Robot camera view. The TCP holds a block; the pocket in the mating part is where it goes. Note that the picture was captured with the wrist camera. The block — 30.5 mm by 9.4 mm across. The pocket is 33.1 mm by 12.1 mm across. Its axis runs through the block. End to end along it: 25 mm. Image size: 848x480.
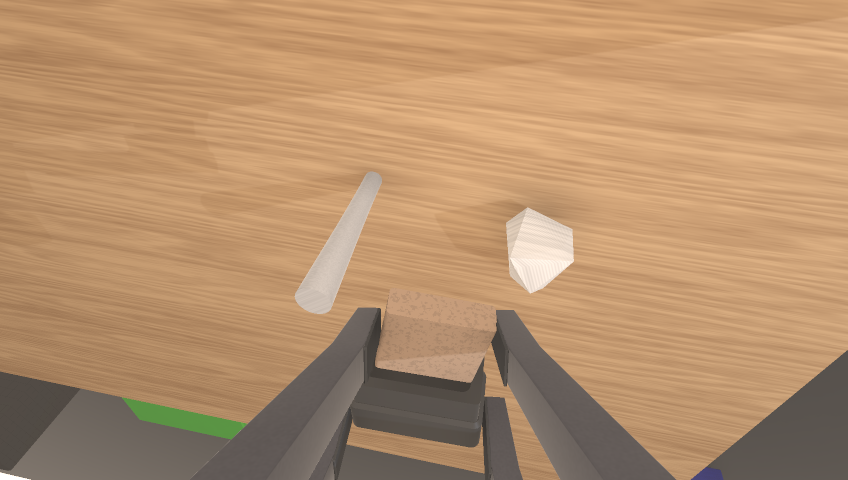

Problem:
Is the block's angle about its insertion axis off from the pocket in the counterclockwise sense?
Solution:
Yes.
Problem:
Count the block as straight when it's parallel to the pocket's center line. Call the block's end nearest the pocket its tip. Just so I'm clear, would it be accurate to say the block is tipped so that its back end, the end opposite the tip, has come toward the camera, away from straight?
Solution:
Yes
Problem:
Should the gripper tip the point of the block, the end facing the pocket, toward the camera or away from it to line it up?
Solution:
Toward the camera
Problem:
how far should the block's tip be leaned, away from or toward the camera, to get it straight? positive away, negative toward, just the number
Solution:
-2°
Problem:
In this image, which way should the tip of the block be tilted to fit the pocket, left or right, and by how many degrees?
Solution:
Right, 11 degrees
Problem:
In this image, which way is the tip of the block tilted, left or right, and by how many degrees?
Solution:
Left, 11 degrees
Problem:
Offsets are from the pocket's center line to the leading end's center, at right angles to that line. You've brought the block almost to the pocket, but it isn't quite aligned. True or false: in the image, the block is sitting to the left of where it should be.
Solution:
False
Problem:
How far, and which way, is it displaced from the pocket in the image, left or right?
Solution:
1.7 mm right
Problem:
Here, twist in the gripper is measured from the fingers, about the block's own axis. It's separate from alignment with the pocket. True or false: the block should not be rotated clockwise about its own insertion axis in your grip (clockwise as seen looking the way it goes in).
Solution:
True
